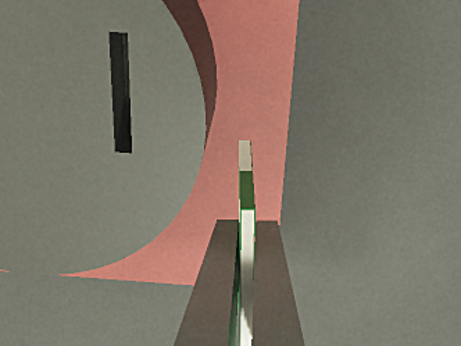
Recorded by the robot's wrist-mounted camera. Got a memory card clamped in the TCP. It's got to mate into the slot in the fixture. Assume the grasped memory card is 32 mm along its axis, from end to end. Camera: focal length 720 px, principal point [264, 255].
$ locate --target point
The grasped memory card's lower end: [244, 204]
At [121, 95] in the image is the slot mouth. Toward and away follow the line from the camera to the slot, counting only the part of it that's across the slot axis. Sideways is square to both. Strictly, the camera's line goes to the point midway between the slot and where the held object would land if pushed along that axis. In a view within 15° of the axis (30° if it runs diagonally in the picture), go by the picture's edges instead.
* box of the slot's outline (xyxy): [108, 31, 132, 153]
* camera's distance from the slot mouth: 15.4 cm
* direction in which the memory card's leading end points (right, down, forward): [-0.04, -0.43, 0.90]
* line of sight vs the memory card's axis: 22°
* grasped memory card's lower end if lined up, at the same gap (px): [90, 146]
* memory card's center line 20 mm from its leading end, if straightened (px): [236, 264]
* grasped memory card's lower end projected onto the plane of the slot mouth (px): [251, 146]

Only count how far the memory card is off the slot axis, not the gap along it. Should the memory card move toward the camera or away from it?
toward

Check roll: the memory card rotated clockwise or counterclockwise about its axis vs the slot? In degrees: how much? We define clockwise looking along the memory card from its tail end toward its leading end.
3° counterclockwise

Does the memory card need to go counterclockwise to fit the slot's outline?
No

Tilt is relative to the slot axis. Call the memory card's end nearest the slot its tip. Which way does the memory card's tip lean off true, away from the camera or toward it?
Away

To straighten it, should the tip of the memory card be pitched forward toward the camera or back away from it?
The tip should be pitched forward toward the camera.
